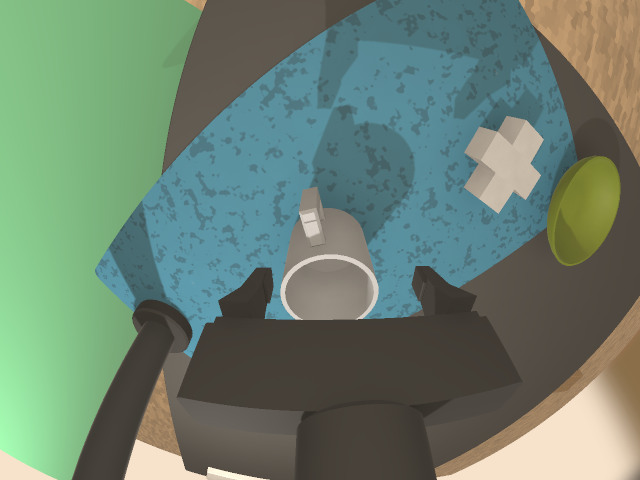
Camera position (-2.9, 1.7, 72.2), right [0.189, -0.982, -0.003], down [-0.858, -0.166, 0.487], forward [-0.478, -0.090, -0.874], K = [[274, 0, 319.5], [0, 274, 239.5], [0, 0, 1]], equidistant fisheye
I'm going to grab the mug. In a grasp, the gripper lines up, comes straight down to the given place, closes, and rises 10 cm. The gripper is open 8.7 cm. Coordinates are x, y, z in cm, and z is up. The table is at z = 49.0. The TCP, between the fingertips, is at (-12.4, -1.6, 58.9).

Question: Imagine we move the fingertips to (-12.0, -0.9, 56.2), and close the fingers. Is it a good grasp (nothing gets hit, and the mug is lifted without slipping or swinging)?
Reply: No.

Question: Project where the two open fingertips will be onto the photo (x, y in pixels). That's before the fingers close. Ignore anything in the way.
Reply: (269, 245) and (395, 245)

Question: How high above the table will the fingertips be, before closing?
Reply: 7.2 cm

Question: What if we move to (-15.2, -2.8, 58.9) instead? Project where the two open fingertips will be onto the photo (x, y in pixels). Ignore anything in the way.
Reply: (287, 311) and (414, 309)

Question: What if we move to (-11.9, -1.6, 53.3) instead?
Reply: (284, 227) and (395, 227)
